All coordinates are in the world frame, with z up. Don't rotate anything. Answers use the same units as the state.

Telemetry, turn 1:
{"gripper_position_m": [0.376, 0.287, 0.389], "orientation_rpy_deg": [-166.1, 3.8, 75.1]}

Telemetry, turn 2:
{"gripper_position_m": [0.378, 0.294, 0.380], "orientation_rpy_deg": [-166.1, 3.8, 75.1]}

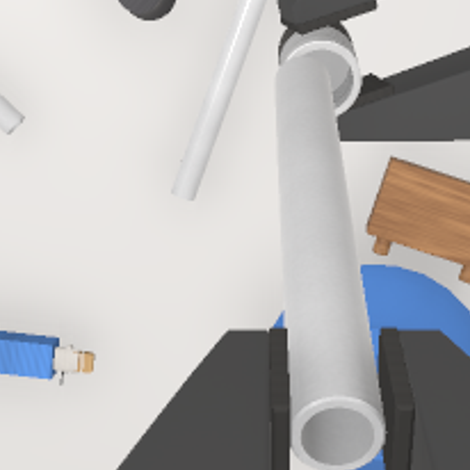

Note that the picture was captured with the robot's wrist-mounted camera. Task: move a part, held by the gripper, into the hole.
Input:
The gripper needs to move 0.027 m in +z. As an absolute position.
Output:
[0.378, 0.294, 0.407]
